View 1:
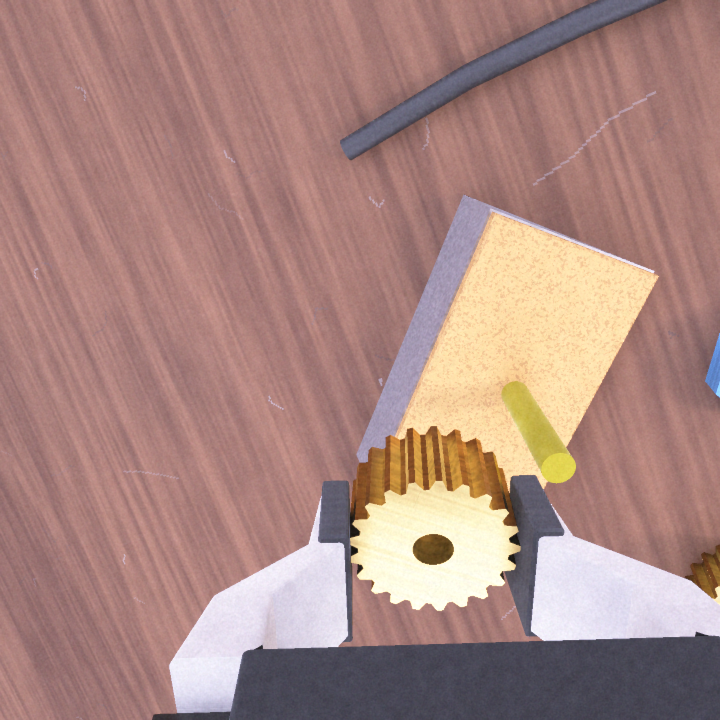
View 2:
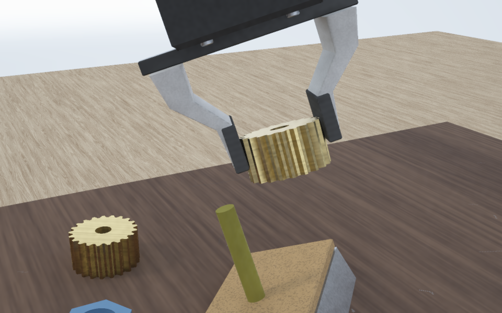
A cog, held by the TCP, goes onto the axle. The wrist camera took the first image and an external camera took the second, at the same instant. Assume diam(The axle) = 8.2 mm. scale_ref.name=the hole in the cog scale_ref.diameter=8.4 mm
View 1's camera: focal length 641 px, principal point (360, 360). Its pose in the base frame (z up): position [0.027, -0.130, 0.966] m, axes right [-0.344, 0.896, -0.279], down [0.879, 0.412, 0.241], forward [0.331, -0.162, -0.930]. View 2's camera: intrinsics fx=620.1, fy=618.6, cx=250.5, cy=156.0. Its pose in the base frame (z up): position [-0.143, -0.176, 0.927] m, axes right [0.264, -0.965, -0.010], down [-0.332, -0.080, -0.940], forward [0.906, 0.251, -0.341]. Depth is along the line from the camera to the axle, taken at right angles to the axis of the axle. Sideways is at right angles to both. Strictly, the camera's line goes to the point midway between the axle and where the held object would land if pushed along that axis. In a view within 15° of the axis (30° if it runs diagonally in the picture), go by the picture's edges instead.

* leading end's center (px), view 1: (428, 489)
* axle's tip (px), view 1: (558, 468)
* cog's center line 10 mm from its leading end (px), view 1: (431, 519)
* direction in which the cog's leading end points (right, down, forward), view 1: [0.05, -0.46, 0.89]
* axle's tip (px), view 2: (224, 208)
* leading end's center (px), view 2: (290, 170)
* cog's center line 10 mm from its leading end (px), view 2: (284, 148)
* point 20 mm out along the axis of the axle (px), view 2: (209, 165)
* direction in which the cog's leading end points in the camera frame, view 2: [0.26, 0.96, 0.13]
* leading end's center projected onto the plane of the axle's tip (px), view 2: (294, 183)
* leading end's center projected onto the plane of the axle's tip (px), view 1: (426, 476)

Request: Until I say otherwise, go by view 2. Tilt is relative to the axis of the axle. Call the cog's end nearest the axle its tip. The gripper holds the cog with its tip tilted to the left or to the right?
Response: The tip is tilted to the left.

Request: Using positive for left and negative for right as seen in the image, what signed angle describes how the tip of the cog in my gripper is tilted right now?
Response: 4°

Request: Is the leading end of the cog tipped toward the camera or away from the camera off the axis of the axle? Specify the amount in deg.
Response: 7° toward

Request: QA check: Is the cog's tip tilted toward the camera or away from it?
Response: The tip is tilted 7° toward the camera.

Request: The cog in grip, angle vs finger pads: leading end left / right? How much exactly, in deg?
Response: 4° left

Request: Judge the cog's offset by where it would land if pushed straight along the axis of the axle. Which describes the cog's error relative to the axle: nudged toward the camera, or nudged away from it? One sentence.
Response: It's nudged away from the camera.
